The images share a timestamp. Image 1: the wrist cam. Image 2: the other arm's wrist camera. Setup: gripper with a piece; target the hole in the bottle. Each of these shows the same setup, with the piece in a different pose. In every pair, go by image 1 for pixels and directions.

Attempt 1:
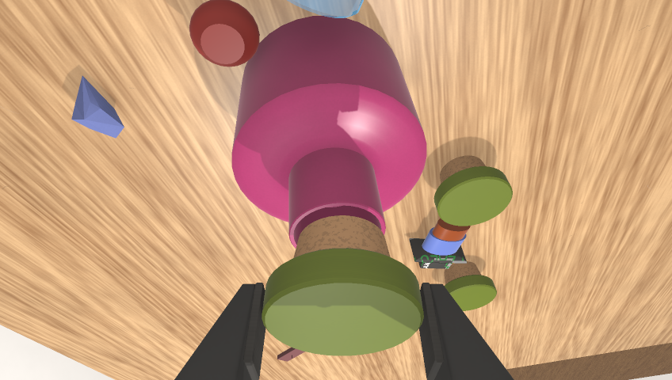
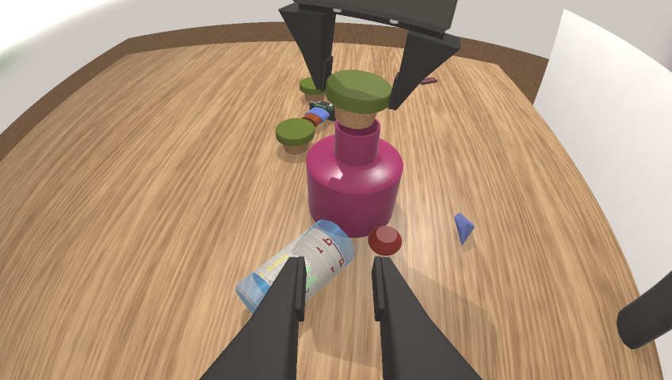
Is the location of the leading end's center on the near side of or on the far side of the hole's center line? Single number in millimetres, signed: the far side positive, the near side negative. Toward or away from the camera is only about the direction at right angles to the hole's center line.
-11.5
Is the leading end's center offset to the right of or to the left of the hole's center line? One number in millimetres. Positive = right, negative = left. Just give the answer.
1.1
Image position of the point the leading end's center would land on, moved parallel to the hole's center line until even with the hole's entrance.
(338, 215)
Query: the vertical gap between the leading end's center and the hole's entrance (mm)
12.8

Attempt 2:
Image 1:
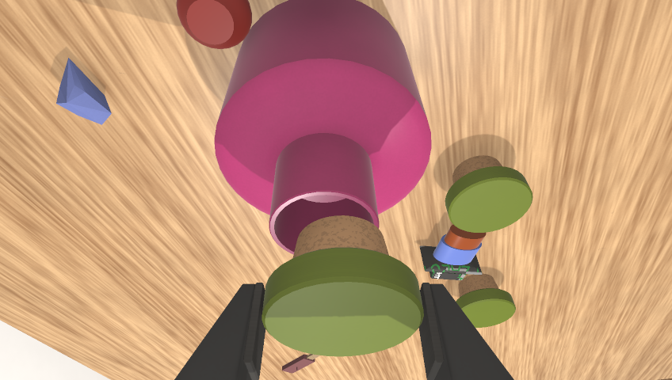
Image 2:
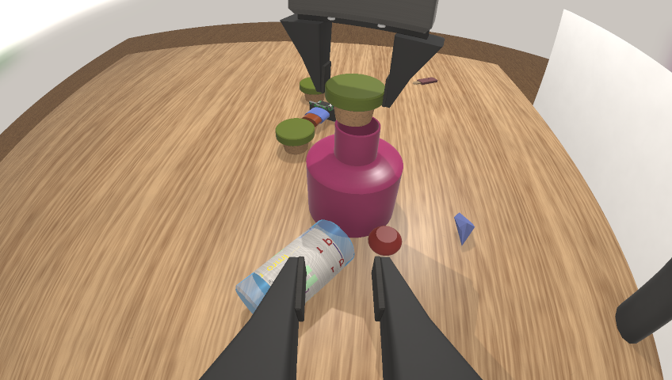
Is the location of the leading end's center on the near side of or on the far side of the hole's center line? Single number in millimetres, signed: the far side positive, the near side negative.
4.5
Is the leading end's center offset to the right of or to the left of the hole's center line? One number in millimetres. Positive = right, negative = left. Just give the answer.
5.4
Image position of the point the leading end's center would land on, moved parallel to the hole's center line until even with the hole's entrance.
(340, 237)
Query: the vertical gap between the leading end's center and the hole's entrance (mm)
3.1

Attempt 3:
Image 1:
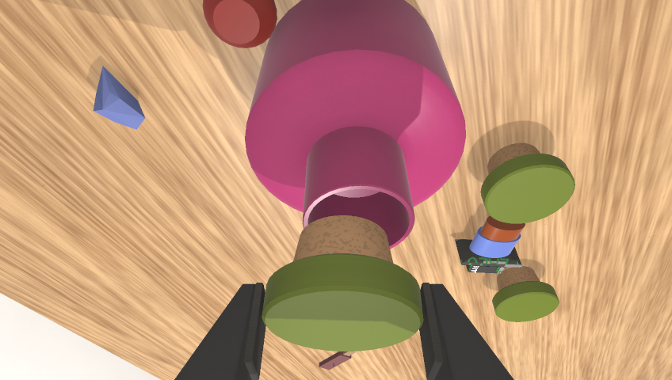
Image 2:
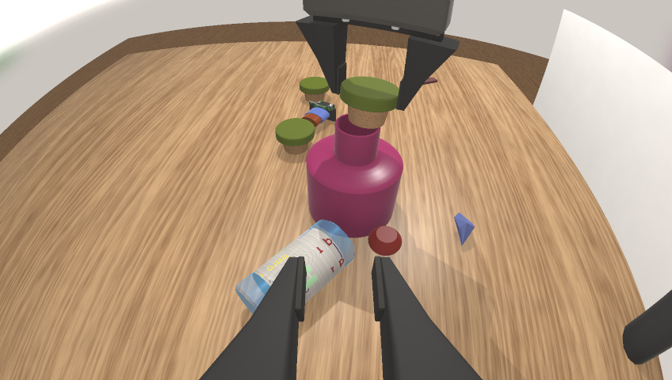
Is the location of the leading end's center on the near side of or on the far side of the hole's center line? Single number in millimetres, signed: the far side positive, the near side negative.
5.5
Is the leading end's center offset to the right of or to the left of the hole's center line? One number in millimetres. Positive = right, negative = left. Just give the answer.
-5.2
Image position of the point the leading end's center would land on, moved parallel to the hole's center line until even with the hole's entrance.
(343, 235)
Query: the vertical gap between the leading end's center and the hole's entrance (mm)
2.7

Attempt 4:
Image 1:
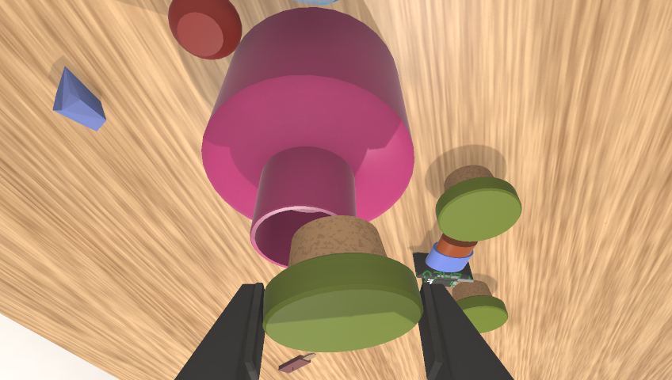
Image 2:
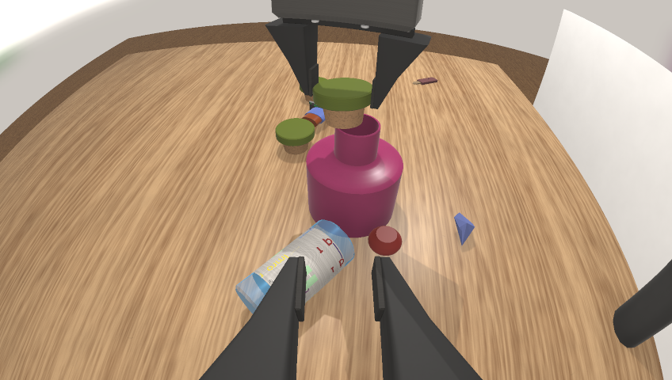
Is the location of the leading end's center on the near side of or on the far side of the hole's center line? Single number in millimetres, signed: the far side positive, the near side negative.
-3.3
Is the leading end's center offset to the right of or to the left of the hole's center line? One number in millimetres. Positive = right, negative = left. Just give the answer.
10.8
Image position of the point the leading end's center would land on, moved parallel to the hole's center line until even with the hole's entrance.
(335, 236)
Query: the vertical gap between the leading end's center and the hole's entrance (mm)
2.2
